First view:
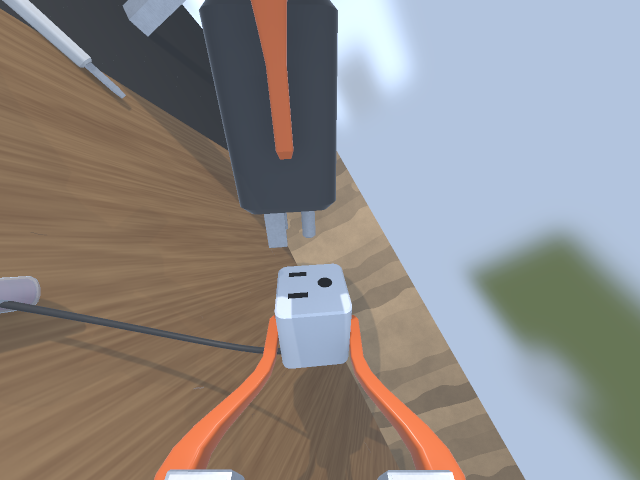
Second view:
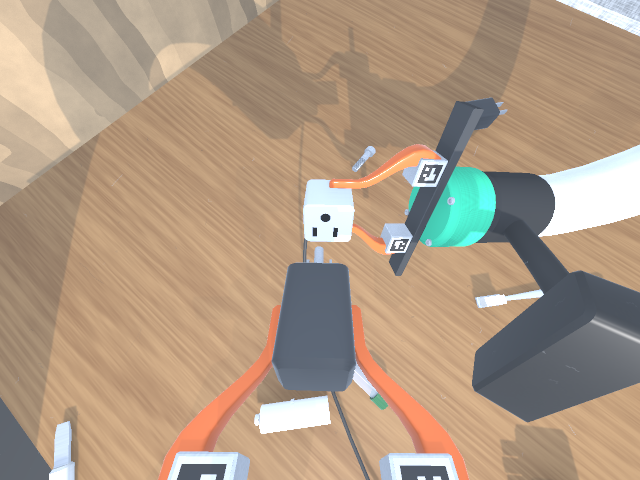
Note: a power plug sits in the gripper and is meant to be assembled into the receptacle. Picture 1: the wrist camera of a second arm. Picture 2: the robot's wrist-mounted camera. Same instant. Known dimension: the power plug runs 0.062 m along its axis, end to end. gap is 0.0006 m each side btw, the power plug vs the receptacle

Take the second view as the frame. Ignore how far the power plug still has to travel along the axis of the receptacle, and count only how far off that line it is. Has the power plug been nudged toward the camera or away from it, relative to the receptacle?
Away from it
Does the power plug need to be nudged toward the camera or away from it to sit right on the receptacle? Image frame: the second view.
Toward it
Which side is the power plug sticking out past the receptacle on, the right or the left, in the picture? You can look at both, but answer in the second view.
left
